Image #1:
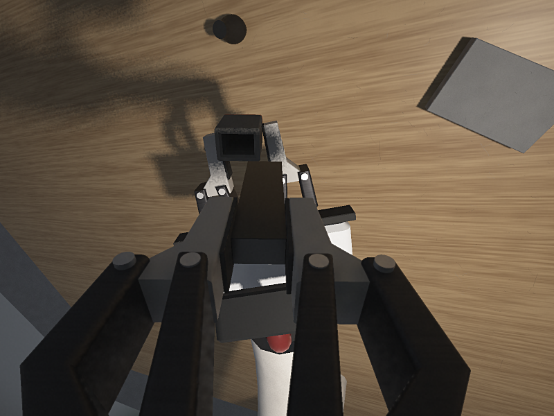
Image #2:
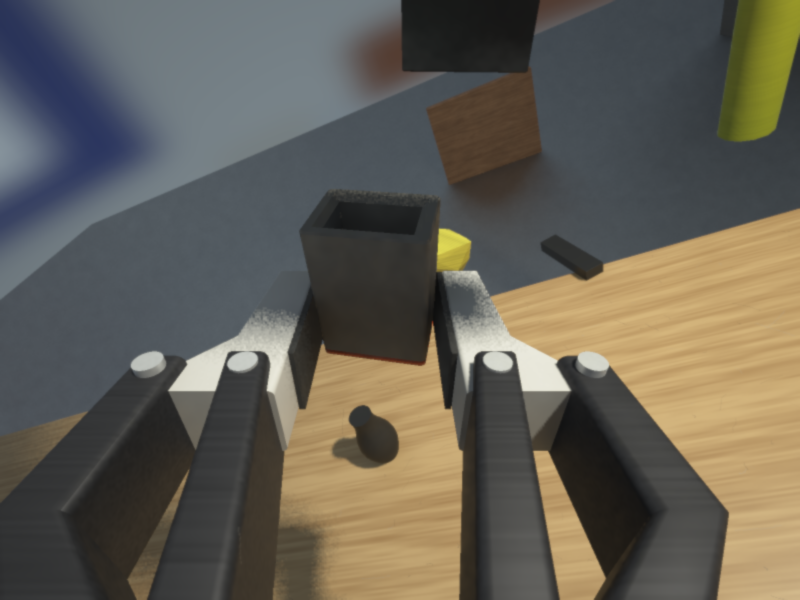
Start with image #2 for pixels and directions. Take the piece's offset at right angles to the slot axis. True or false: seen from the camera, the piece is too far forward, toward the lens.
True
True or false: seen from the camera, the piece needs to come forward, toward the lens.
False
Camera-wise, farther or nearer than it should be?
Nearer
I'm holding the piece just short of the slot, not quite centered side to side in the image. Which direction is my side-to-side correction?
Leftward.
